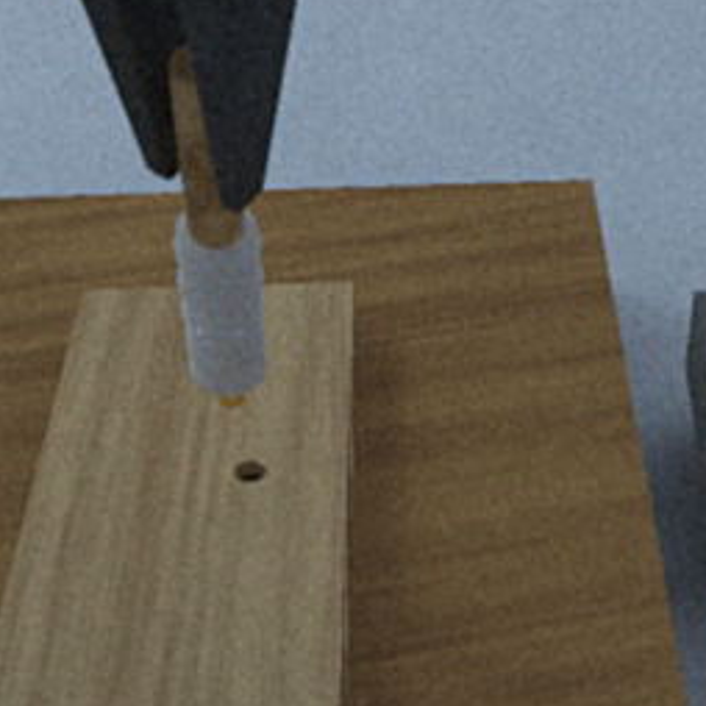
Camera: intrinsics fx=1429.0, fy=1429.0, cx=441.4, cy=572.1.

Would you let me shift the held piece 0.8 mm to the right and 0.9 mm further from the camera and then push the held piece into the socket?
Not yet. Swing the held piece's top 3° to the left and 12° further from the camera, pivoting on its lower end. Then make that move, and push it straight in.
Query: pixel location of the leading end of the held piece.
[231, 396]
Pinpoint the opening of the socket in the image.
[250, 471]
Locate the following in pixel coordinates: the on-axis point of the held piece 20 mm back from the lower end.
[220, 270]
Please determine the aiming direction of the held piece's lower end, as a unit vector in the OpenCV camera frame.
[-0.06, 0.54, 0.84]
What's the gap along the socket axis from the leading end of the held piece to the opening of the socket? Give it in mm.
12.3 mm
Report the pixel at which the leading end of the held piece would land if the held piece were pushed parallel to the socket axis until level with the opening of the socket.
[244, 477]
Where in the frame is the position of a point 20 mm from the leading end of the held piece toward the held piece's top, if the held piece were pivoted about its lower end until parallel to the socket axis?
[207, 246]
